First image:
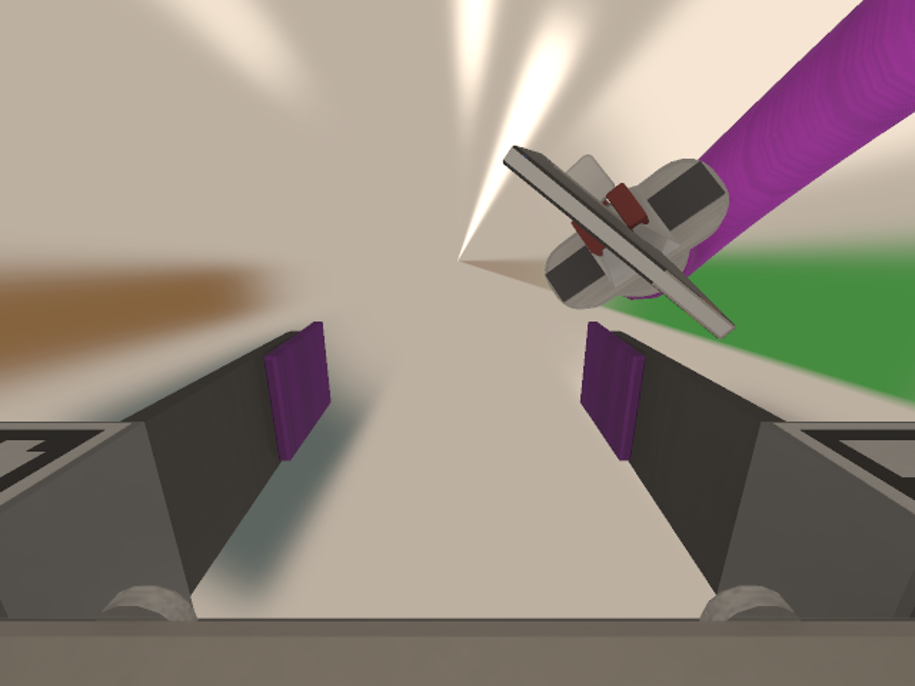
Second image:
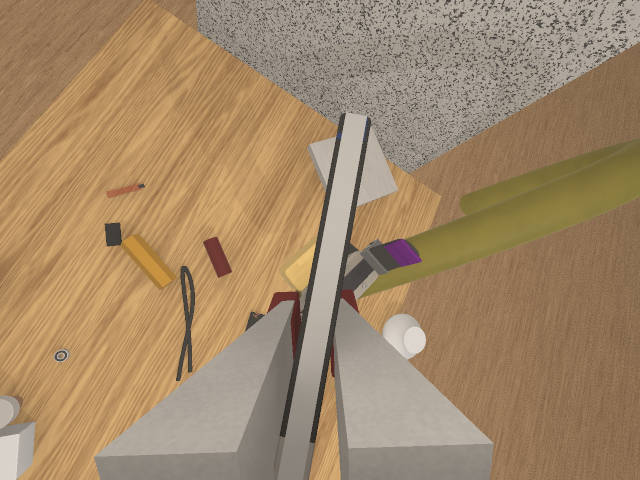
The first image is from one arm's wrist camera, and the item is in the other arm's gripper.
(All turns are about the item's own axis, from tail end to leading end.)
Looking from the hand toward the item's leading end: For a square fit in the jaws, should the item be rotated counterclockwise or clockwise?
counterclockwise
